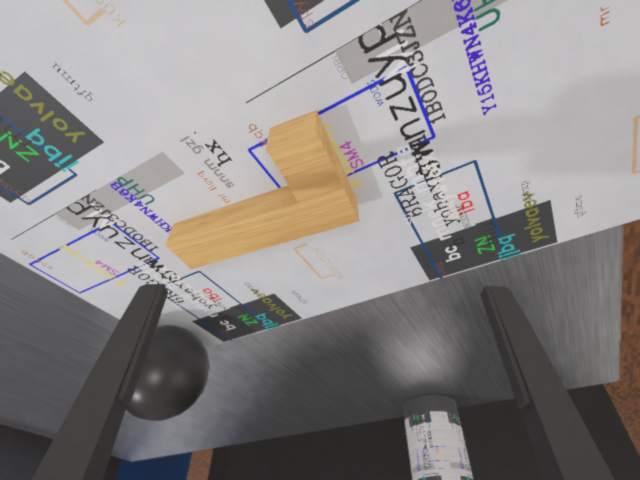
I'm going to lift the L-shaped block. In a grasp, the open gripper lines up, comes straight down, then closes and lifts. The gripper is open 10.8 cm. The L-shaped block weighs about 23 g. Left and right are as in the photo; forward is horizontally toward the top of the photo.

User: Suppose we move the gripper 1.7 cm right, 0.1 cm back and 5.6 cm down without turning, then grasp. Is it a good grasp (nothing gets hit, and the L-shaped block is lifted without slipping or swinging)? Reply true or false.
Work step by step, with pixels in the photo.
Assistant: Open fingertips: (241, 187) and (484, 188)
Their height above the table: 0.7 cm
Way in: clear.
The fingers overlap it by 0.8 cm from their tips.
Width at the pads: 2.2 cm
Once gripped, the pads press on it about 15° from head-on.
Weight: about 23 g
Center of mass: (270, 208), 2.5 cm horizontally from the middle of where it's gripped
The pads can hold that.
Answer: true
